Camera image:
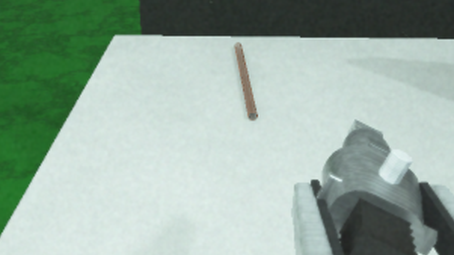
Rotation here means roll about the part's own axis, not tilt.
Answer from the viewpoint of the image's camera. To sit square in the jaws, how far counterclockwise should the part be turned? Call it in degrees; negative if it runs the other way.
23

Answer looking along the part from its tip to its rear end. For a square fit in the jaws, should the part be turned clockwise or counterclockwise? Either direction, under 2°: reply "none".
Clockwise
